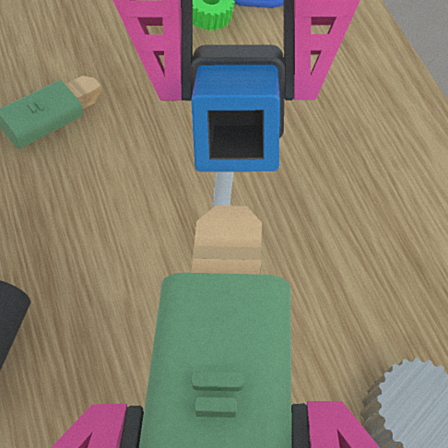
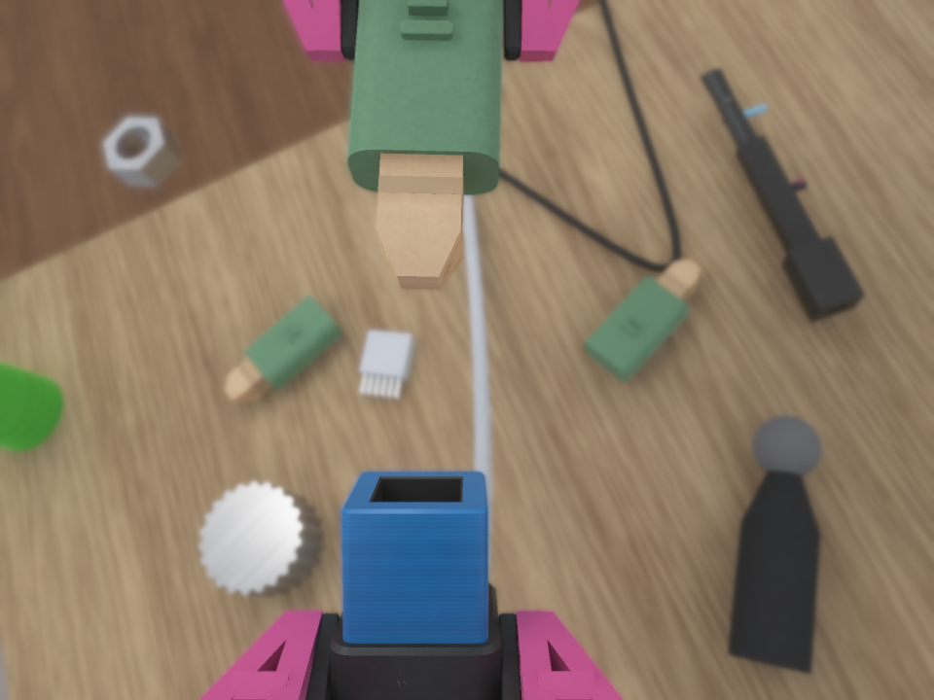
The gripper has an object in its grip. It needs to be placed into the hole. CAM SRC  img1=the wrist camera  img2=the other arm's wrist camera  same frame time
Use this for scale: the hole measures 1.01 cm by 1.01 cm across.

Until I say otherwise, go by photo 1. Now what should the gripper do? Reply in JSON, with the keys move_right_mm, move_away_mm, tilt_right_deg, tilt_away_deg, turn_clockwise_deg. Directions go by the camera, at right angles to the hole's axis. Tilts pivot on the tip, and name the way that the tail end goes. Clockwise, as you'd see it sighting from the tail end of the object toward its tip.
{"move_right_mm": 0.0, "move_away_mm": -1.6, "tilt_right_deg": 0, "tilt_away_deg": -20, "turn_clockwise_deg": -1}

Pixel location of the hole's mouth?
[236, 135]

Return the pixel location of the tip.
[231, 215]

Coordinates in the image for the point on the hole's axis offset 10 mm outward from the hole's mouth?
[234, 161]

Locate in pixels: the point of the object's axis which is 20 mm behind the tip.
[224, 329]

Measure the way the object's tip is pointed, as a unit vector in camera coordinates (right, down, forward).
[0.02, -0.74, 0.68]

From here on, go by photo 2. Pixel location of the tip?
[419, 283]

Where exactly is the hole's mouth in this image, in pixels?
[418, 488]

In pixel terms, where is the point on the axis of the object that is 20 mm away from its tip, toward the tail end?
[426, 133]

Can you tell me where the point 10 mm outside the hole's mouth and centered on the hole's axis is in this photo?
[418, 407]

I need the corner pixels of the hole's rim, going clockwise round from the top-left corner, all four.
[381, 476], [460, 476], [460, 501], [371, 501]

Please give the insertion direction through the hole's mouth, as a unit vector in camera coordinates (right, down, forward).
[0.00, 0.99, 0.10]

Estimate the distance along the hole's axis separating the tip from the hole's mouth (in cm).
2.48

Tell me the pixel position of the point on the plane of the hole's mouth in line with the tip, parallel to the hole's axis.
[420, 484]

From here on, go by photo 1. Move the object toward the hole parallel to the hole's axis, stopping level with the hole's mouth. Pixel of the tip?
[235, 142]
